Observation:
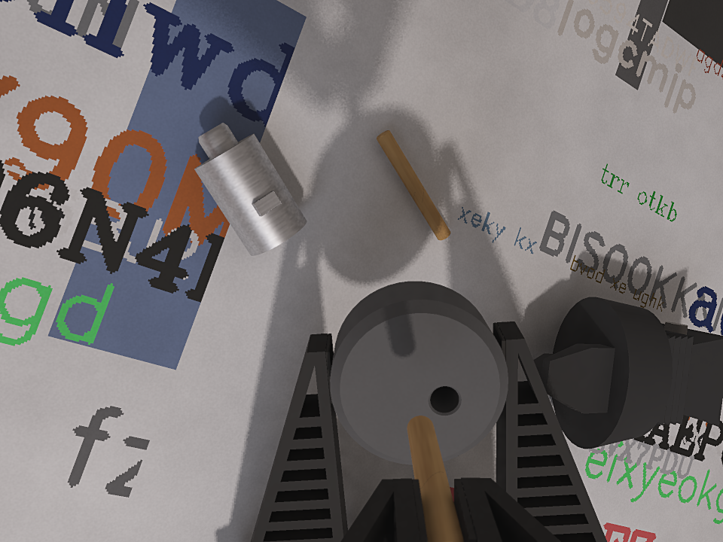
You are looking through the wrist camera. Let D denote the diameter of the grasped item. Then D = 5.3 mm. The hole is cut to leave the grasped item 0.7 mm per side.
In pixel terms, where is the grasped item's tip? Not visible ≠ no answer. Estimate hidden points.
[420, 427]

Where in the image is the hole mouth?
[444, 400]

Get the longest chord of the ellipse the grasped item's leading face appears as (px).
22

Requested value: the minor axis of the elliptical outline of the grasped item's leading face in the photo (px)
21

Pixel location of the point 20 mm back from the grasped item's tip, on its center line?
[430, 476]

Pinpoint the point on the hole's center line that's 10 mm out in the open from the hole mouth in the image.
[450, 421]

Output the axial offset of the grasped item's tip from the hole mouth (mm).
18.6

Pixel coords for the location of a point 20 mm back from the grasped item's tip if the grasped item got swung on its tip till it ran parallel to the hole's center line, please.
[430, 485]

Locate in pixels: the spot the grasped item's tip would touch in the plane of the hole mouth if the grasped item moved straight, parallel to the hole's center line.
[413, 388]

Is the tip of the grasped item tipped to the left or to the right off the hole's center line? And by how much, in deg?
1° left

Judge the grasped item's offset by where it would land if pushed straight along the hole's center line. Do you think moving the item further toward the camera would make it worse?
Yes

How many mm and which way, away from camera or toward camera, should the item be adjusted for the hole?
4.6 mm away from the camera.

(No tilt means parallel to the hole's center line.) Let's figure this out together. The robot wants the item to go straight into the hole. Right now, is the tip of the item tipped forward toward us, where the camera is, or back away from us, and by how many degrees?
Back away from us, 5 degrees.

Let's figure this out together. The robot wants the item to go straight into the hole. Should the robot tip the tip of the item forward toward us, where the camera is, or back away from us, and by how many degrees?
Forward toward us, 5 degrees.
